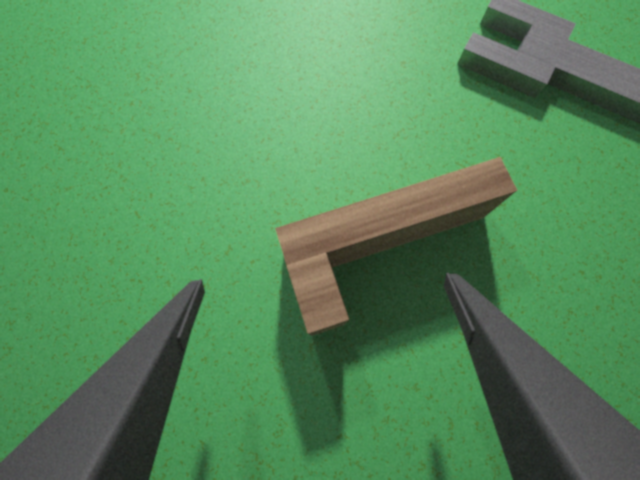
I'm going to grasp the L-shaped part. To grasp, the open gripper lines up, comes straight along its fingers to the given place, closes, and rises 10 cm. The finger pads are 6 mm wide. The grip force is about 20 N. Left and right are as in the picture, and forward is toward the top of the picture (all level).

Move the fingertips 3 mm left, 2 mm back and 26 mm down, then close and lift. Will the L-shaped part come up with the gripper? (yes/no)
yes

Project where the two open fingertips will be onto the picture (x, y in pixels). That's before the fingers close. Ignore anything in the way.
[216, 301] and [419, 296]

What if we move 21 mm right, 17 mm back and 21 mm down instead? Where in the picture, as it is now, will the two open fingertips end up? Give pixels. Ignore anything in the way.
[270, 336] and [486, 331]

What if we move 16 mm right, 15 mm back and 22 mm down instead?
[259, 332] and [473, 327]
